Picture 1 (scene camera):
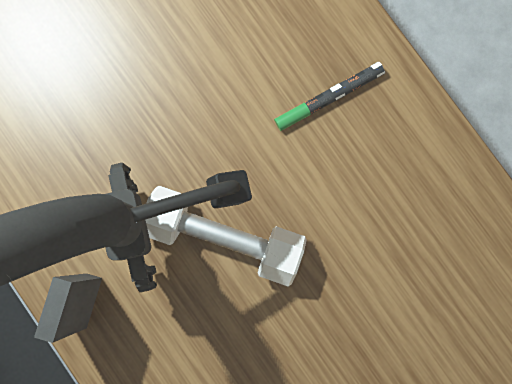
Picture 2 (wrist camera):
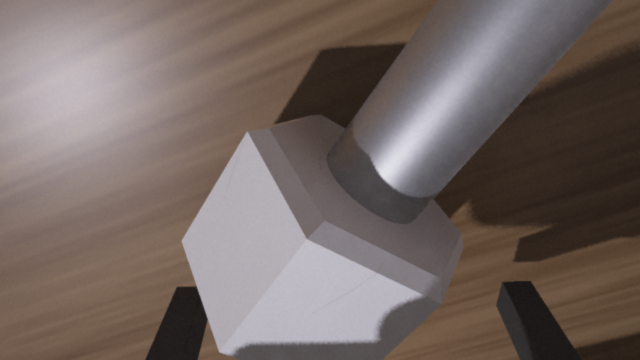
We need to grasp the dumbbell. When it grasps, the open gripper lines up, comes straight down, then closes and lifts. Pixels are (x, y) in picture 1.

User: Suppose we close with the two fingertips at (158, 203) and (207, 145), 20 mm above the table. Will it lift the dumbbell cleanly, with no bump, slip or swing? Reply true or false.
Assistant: false
